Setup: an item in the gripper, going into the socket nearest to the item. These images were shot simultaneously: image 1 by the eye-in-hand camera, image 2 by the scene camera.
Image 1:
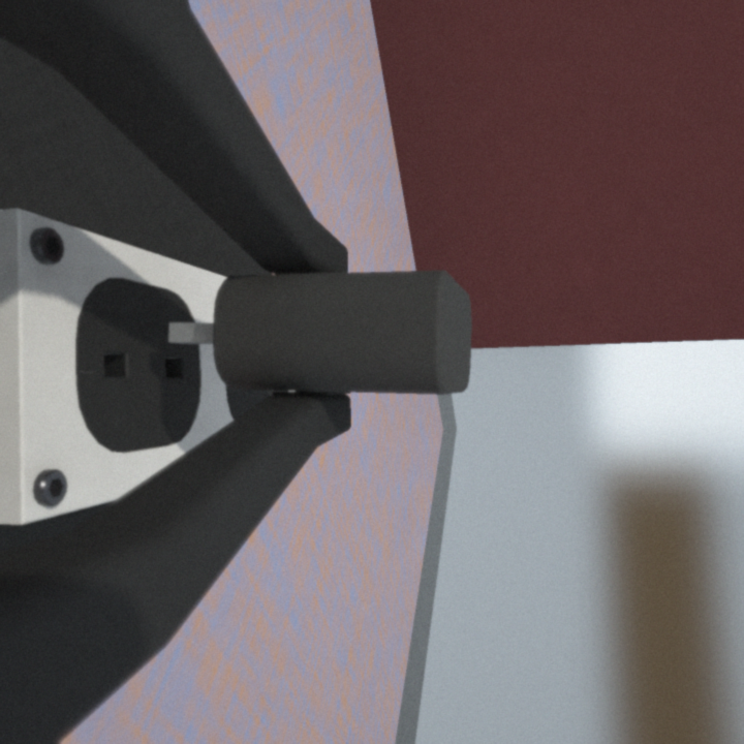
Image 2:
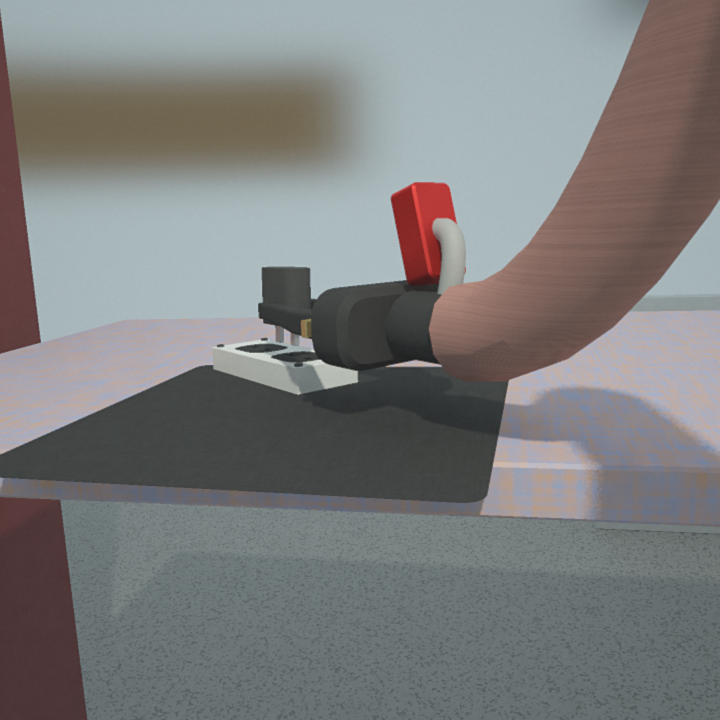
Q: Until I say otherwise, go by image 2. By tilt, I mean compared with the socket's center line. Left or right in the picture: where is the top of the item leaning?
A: Right
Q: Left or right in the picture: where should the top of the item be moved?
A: Left
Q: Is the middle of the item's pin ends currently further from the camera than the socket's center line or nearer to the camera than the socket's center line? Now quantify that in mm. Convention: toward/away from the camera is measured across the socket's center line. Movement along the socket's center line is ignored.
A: Further, 1.5 mm
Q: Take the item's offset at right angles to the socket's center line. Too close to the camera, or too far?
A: Too far.
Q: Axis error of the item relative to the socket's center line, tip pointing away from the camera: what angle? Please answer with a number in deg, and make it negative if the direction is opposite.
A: -1.2
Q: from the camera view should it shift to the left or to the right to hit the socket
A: to the right
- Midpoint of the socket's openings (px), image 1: (147, 366)
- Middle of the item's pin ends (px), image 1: (202, 336)
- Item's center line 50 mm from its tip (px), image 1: (416, 337)
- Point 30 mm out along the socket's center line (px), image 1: (270, 362)
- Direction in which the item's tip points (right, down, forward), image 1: [-0.96, -0.02, 0.27]
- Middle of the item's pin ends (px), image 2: (287, 343)
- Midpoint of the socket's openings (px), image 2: (299, 356)
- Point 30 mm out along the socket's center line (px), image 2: (297, 318)
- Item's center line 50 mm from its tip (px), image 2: (285, 278)
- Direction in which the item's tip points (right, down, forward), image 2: [0.01, 0.99, 0.15]
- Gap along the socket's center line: 10.4 mm
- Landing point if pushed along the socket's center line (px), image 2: (288, 356)
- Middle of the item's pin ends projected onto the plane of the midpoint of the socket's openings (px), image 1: (162, 338)
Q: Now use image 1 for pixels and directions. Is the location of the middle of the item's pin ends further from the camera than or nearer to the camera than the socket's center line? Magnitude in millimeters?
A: Further, 6.3 mm
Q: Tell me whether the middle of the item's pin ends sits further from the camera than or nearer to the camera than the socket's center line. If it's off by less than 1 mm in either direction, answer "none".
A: Further
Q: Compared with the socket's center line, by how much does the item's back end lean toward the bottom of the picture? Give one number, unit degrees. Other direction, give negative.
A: 2.3
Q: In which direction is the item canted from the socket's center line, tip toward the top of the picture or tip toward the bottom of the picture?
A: Up
